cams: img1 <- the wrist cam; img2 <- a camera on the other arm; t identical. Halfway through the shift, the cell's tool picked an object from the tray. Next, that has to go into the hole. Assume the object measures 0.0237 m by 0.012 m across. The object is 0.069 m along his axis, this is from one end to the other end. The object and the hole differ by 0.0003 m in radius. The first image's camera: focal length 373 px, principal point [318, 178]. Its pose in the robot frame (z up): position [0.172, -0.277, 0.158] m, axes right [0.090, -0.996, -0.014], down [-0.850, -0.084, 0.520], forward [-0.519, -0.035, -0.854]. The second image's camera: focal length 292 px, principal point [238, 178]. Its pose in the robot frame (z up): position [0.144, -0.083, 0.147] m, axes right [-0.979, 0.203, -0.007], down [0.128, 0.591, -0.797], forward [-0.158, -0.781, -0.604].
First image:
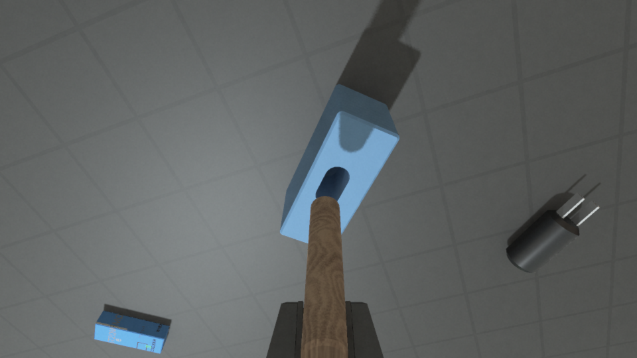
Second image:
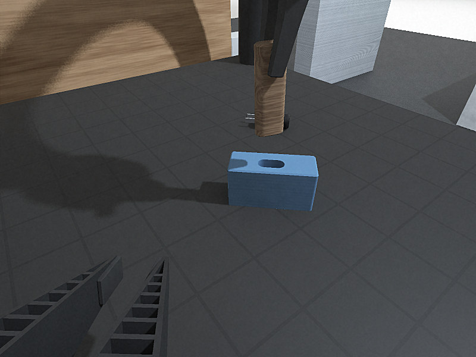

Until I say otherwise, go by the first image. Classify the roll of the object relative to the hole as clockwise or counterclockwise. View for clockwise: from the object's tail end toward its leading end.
counterclockwise
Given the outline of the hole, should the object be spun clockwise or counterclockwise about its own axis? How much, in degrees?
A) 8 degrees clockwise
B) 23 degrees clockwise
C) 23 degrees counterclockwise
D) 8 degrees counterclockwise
B
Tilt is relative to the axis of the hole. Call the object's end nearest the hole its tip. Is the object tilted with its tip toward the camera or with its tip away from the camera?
It's tilted 2° with its tip away from the camera.
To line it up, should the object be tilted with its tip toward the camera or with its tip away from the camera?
Tilt it 2° with its tip toward the camera.
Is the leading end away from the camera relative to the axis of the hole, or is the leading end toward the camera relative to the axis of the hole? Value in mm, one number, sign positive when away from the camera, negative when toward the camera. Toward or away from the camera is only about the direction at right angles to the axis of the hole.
-6
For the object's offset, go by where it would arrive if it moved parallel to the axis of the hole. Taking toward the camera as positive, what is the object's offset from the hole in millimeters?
6 mm
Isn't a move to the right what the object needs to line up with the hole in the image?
Yes
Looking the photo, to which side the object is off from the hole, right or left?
Left
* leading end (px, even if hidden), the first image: [324, 218]
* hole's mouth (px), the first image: [332, 186]
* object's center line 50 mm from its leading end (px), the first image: [324, 313]
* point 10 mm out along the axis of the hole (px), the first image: [332, 197]
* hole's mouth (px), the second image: [271, 163]
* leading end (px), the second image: [269, 132]
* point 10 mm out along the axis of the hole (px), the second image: [271, 154]
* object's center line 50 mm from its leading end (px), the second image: [270, 70]
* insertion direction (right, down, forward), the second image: [0.01, 0.80, 0.60]
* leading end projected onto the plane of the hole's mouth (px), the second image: [266, 166]
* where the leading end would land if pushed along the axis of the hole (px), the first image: [324, 177]
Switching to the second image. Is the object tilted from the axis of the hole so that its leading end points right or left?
right
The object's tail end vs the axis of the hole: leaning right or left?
left
